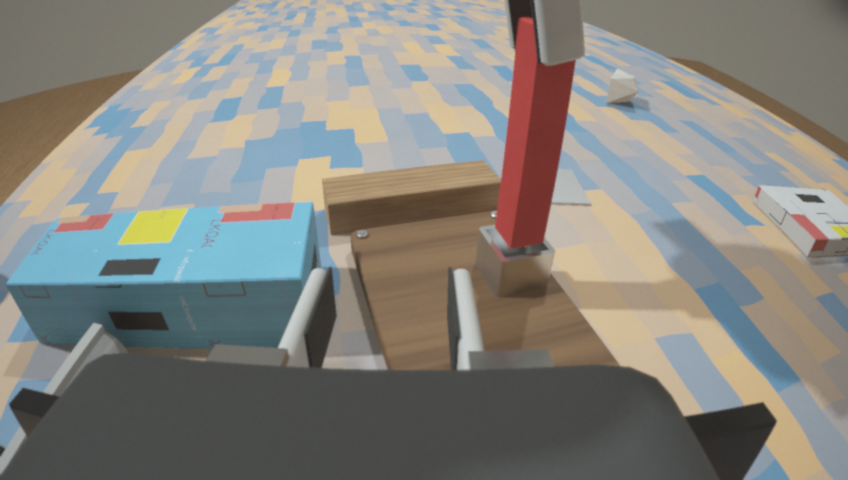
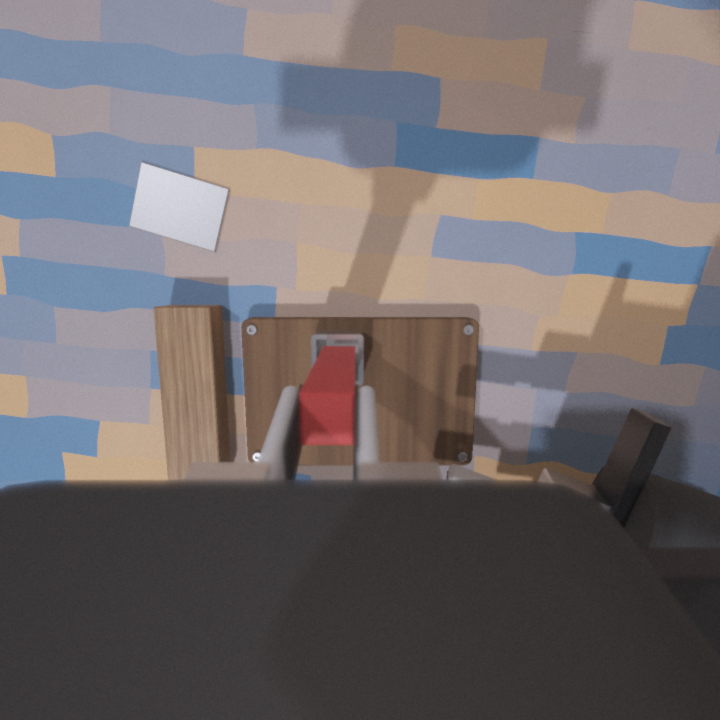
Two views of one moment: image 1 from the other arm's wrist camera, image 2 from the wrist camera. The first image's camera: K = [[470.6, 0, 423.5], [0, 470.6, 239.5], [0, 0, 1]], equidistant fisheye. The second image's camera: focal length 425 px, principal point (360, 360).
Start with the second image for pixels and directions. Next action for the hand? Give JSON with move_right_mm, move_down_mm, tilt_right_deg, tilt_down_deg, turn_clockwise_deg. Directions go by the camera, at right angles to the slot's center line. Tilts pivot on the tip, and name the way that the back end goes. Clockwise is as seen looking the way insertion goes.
{"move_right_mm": -1.1, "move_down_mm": -0.1, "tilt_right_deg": 0, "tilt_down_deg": 0, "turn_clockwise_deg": 0}
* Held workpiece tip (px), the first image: (518, 236)
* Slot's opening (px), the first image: (516, 239)
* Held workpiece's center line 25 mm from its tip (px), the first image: (527, 180)
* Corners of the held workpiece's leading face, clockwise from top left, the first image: (496, 229), (525, 225), (540, 243), (510, 248)
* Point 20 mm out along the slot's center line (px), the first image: (524, 195)
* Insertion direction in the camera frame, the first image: [-0.03, 0.81, 0.58]
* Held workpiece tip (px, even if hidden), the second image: (339, 361)
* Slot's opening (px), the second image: (337, 360)
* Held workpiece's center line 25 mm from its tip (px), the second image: (337, 373)
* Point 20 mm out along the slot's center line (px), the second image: (334, 369)
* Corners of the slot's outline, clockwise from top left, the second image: (316, 339), (358, 339), (358, 380), (316, 380)
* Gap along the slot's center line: 2 mm
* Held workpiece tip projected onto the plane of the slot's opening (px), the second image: (339, 360)
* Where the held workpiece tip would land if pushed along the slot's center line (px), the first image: (517, 241)
